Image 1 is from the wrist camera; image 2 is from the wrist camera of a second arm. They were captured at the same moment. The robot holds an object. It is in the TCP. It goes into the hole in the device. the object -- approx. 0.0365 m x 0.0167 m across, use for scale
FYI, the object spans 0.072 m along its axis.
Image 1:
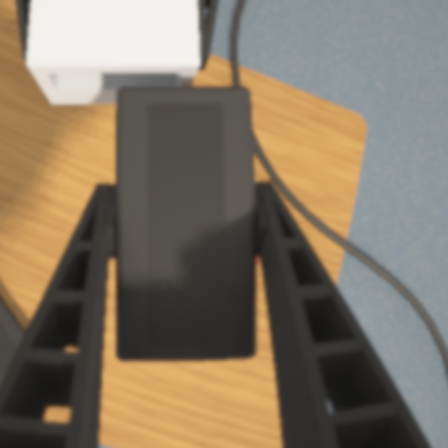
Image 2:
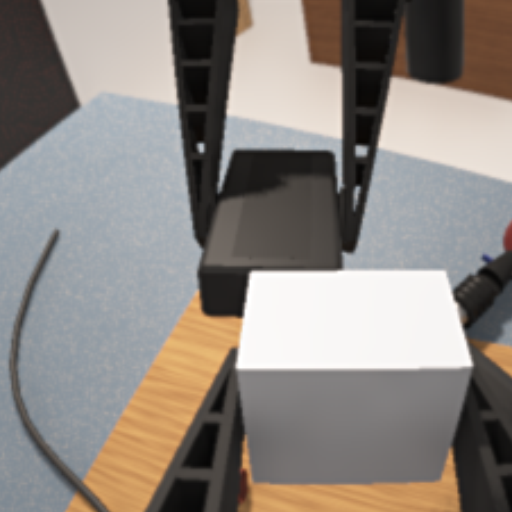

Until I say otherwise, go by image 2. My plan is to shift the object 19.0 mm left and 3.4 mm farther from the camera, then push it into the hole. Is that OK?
No. That move goes the wrong way. Shift the object 19.0 mm right and 3.4 mm farther from the camera. Then guide it straight in.
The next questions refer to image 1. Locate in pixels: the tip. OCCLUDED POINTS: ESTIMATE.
(182, 93)
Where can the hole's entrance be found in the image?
(115, 81)
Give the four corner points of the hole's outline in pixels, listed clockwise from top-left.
(46, 72), (182, 72), (177, 90), (56, 90)
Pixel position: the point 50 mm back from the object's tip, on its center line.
(185, 275)
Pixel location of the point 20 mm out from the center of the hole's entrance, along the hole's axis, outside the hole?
(114, 150)
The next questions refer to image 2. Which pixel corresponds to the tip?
(270, 297)
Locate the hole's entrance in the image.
(345, 320)
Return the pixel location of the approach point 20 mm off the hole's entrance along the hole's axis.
(342, 272)
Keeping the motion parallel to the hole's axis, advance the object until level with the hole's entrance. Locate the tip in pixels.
(268, 308)
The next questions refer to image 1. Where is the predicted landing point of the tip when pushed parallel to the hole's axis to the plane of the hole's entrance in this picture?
(182, 78)
